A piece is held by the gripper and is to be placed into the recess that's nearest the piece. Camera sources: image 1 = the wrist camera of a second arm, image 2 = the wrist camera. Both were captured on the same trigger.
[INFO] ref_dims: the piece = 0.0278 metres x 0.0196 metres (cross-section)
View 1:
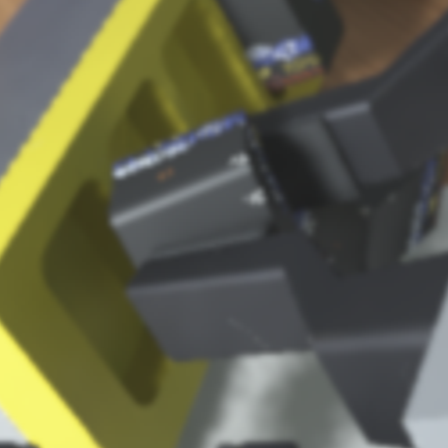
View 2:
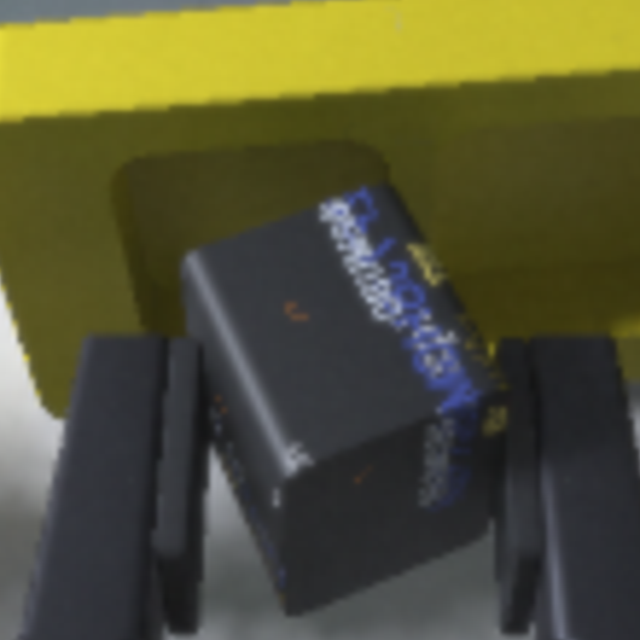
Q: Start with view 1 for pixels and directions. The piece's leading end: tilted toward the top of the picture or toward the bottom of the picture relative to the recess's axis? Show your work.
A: Leading end at (152, 258)
20 mm back along its center line: (271, 211)
If it were straight, that would be at (262, 230)
The difference has a component of 16.6 px toward the top of the picture
At about 6.72 px/mm, that's 16.6 / 6.72 = 2.5 mm
Its tail end leans asin(2.5 / 20) = 7° that way, so its leading end points toward the bottom of the picture
Answer: Down

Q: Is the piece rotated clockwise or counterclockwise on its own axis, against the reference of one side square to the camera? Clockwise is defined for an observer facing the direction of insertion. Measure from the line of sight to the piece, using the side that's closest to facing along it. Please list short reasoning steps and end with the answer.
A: Across its leading end, its midline runs from (112, 185) to (188, 325)
Square to the camera, that would run from (119, 174) to (184, 340)
So it's rolled about 28° counterclockwise
Answer: Counterclockwise

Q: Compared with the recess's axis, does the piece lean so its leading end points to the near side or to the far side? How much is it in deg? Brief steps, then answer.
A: If it were straight, the piece would be seen about 56° from end-on
It's seen about 76° from end-on
Its tail end leans 76 - 56 = 20° to the far side, so its leading end points to the near side
Answer: Near side, 20 degrees

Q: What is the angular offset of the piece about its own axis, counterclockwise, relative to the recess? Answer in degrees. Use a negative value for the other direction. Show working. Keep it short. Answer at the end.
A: Across its leading end, its midline runs from (112, 185) to (188, 325)
Matched to the recess, that would run from (112, 187) to (188, 322)
So it's rolled about 3° clockwise
Answer: -3

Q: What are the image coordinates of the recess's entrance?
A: (119, 292)

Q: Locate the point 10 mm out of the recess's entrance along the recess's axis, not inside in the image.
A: (170, 280)

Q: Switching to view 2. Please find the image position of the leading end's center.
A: (292, 305)

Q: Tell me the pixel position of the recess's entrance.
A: (261, 264)

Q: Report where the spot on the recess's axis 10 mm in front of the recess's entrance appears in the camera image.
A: (264, 353)

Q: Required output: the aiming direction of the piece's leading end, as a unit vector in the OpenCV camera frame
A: [-0.41, -0.72, 0.56]

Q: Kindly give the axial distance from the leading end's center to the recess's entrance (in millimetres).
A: 7.2 mm

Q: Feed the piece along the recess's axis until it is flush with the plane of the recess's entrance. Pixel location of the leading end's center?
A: (289, 241)

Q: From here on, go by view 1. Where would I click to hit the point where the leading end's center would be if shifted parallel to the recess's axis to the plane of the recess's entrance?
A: (115, 267)
